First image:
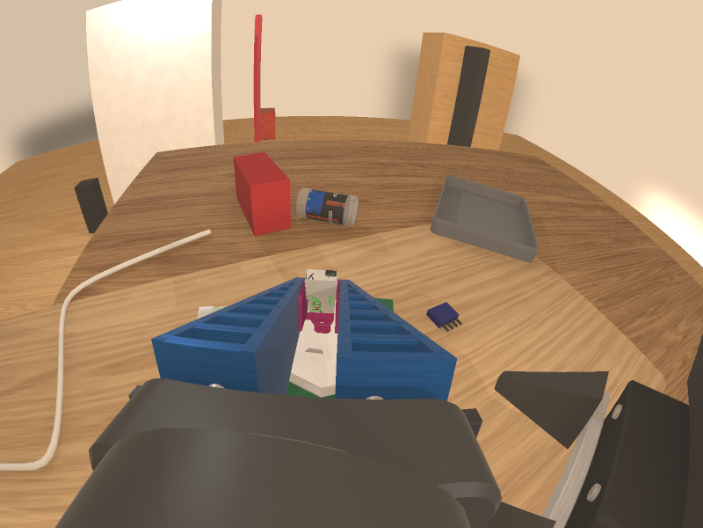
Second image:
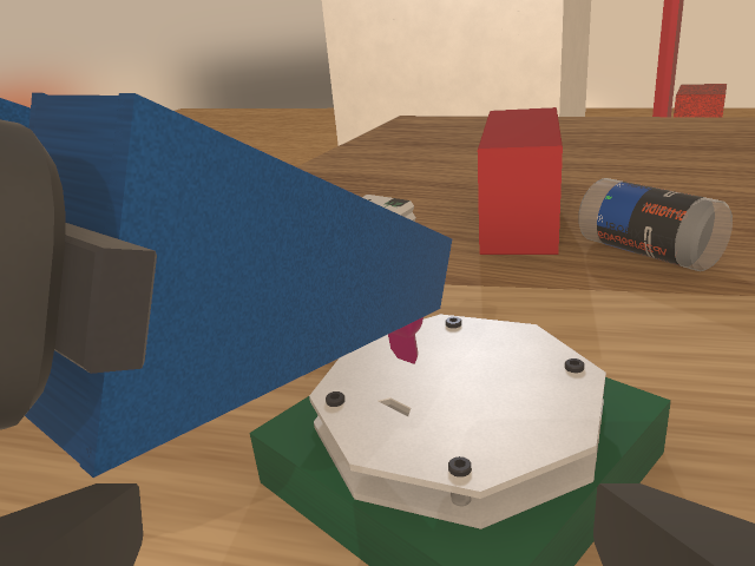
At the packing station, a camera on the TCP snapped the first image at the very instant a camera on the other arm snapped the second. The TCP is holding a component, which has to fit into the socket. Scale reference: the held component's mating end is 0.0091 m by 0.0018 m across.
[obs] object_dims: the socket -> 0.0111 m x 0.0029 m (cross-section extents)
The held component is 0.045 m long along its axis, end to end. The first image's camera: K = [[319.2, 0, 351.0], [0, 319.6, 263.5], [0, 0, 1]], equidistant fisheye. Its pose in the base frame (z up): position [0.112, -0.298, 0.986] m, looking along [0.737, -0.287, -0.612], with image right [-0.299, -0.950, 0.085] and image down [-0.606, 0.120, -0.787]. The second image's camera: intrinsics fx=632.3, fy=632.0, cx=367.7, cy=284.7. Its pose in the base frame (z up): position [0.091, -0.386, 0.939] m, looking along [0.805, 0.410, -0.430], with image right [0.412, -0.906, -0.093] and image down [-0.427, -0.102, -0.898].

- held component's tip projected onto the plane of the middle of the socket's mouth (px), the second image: [411, 409]
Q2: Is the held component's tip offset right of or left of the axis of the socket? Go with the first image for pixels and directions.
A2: right
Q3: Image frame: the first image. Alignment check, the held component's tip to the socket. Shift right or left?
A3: left
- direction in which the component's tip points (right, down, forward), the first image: [-0.05, 0.73, 0.68]
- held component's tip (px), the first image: [322, 332]
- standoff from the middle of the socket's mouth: 16.1 mm
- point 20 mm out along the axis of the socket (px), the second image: [390, 344]
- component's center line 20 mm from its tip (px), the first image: [322, 310]
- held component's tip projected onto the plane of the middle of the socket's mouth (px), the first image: [322, 349]
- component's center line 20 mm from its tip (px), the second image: [395, 295]
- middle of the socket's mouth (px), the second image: [396, 405]
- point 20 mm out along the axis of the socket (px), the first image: [314, 328]
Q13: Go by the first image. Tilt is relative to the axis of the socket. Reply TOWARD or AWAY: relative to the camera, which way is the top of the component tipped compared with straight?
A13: TOWARD
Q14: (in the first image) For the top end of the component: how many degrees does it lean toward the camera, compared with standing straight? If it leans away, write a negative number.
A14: +5°
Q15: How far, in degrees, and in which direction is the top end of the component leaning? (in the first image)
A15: 2° to the left
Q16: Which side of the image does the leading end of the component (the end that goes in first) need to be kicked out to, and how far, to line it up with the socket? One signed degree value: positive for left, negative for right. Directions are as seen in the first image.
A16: 2°
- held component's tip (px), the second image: [407, 360]
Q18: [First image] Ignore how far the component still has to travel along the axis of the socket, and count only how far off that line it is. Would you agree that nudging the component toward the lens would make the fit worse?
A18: No
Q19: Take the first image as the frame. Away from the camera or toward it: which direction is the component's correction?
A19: Toward the camera.
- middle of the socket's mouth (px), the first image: [314, 350]
